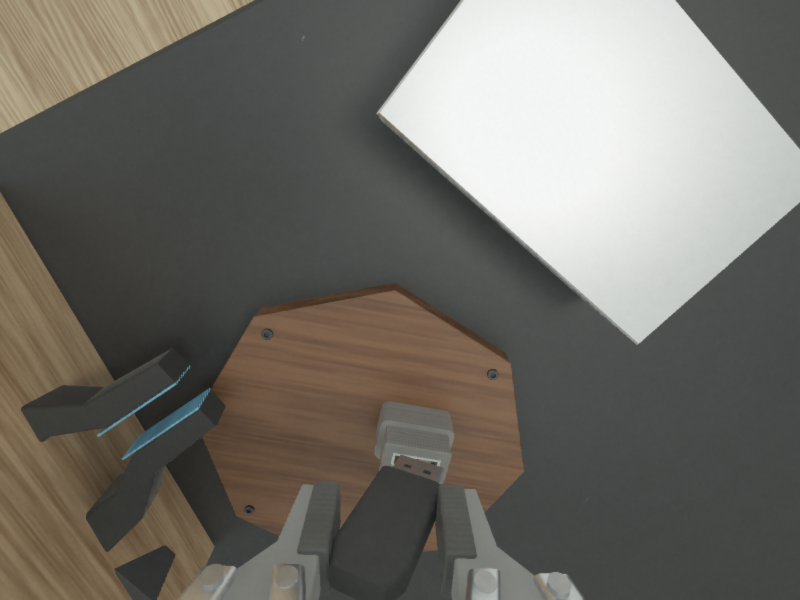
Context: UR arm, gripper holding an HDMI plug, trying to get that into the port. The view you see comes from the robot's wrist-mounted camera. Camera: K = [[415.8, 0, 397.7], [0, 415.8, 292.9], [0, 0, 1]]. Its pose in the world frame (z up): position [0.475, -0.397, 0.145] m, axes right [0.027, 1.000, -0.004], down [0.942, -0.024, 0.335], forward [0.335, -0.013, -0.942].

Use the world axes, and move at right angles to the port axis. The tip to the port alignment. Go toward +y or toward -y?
-y

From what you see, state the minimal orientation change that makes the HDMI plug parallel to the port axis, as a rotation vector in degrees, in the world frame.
[-23, 4, 0]

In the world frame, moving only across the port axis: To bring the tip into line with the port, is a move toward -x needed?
no

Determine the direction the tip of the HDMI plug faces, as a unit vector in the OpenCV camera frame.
[0.39, -0.26, 0.89]

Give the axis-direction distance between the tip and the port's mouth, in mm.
11.2 mm

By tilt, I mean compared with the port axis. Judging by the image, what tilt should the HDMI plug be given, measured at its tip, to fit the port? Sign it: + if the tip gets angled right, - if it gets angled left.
-22°

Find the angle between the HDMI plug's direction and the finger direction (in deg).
23°

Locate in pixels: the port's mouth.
(415, 464)

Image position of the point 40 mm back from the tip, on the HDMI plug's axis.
(361, 578)

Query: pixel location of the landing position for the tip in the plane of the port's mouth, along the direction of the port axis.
(419, 442)

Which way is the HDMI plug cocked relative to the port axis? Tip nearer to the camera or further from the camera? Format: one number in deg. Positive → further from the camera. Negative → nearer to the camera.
5

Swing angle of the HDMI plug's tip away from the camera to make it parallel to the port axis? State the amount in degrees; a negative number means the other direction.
-5

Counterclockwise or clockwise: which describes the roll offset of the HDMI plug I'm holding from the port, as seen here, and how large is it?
Counterclockwise, 9°.

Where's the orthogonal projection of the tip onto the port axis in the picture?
(416, 490)

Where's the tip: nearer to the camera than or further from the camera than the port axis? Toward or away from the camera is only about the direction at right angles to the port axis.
nearer

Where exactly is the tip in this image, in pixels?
(421, 466)

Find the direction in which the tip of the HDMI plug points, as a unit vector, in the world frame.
[0.07, 0.38, -0.92]

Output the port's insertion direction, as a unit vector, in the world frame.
[0.00, 0.00, -1.00]
